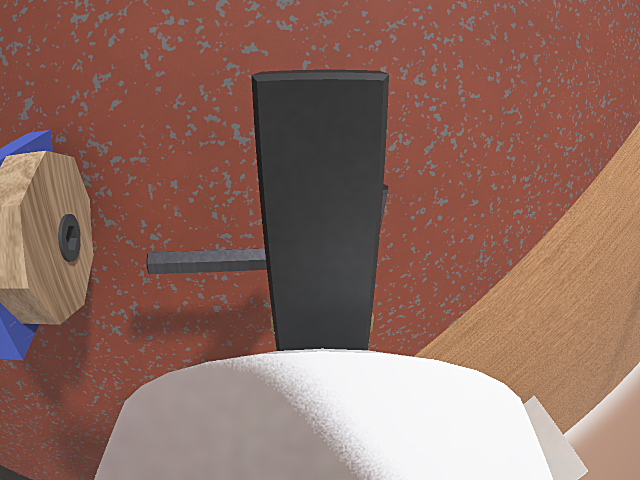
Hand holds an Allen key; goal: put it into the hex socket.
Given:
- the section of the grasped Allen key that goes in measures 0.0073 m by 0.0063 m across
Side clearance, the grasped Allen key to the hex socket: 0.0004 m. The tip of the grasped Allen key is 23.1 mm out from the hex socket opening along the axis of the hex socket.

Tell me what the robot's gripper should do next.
Move the Allen key 8.3 mm up in the image and 5.4 mm closer to the camera. Then slide it straight in.
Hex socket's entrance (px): (71, 237)
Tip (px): (148, 263)
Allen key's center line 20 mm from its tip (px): (213, 260)
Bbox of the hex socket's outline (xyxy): [66, 225, 76, 250]
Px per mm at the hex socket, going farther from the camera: 1.4
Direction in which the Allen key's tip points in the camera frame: [-0.97, 0.03, -0.26]
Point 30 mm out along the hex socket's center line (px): (166, 233)
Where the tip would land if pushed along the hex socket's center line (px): (79, 265)
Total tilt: 0°
